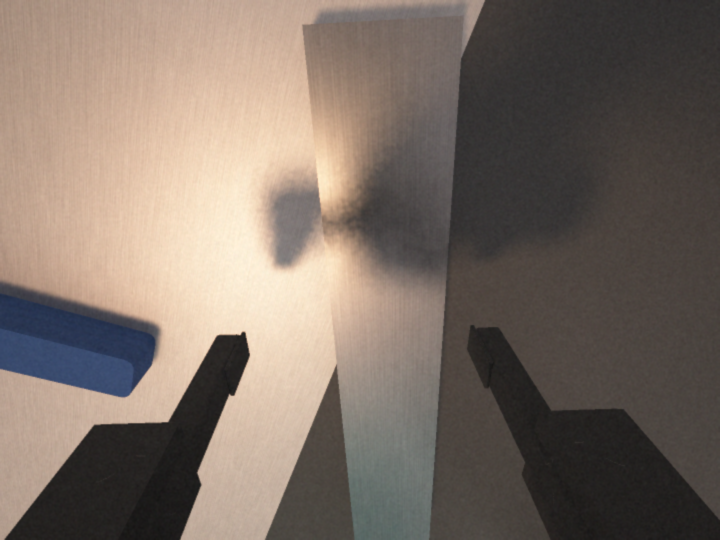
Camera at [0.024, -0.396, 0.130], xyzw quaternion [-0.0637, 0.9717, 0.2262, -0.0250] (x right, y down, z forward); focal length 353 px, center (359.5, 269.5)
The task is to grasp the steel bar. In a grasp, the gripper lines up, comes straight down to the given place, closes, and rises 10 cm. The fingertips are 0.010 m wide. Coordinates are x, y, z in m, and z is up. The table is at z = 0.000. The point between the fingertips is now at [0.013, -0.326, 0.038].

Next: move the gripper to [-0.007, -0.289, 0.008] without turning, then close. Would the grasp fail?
No

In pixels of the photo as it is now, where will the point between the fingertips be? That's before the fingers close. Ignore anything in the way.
[390, 368]
